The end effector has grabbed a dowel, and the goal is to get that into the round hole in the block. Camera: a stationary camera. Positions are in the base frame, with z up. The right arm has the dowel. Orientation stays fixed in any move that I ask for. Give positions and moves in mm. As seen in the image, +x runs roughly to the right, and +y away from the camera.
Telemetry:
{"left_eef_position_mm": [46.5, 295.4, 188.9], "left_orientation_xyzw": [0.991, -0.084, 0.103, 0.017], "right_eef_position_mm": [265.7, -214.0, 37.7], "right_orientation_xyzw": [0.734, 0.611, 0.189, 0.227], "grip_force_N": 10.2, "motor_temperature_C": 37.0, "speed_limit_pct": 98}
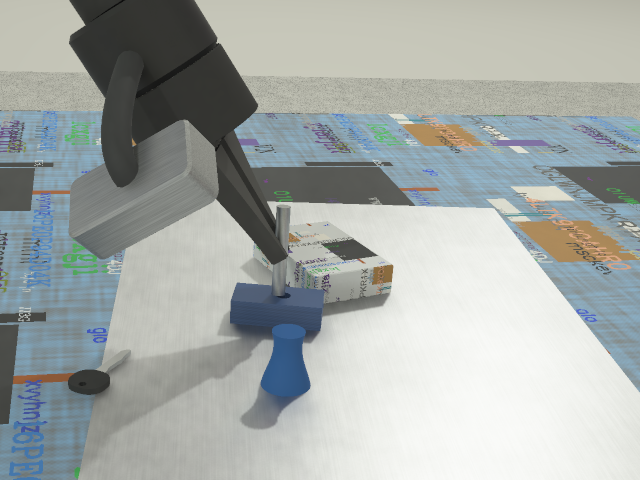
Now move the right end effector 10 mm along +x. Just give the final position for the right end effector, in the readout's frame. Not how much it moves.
[275.7, -214.0, 37.7]
